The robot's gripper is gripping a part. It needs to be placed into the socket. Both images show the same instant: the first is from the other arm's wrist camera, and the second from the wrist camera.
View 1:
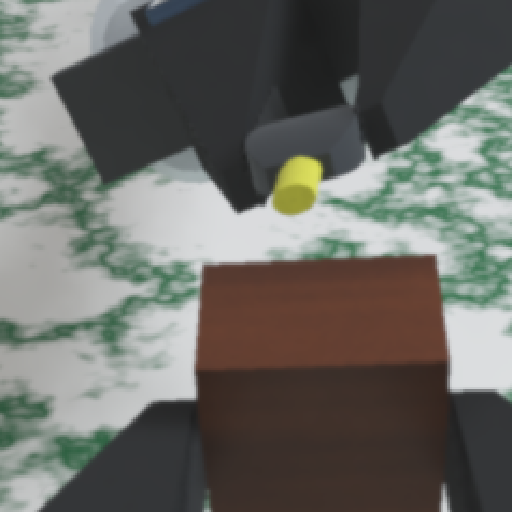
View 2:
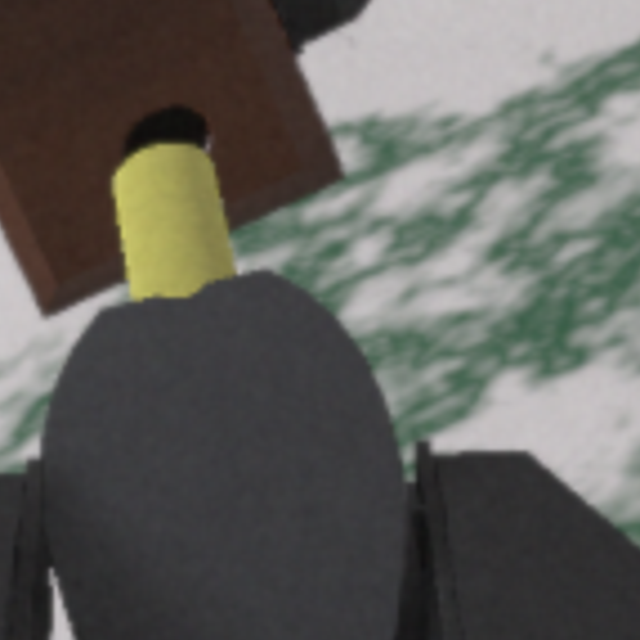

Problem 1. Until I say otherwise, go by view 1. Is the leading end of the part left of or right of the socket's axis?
left
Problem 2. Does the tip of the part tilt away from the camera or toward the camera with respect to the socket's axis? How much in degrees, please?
toward, 19.2 degrees
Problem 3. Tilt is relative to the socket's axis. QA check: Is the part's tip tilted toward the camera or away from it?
The tip is tilted 19.2° toward the camera.
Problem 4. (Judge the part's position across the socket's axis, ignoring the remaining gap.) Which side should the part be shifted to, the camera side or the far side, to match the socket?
The far side, 1.8 mm.
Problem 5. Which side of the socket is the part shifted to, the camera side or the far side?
The camera side, 1.8 mm.
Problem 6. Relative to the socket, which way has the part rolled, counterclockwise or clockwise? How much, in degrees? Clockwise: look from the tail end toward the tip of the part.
clockwise, 11.6 degrees
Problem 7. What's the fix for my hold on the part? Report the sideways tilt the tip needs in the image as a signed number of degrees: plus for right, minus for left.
2.8°
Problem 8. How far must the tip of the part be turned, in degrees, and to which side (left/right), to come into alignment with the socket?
2.8 degrees, right
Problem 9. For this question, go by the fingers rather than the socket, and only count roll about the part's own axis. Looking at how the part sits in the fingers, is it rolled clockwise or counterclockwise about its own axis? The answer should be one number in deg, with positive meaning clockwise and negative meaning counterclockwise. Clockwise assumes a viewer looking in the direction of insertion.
-9.7
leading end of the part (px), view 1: [294, 200]
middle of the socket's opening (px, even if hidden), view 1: [306, 371]
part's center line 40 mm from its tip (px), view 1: [309, 131]
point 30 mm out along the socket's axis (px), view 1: [304, 194]
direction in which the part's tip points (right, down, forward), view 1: [-0.10, 0.43, -0.90]
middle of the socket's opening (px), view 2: [166, 142]
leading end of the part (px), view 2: [162, 174]
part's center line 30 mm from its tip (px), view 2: [230, 529]
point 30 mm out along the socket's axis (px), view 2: [158, 233]
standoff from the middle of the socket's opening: 26.1 mm
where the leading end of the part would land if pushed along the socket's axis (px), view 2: [169, 104]
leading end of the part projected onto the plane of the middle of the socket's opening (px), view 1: [294, 355]
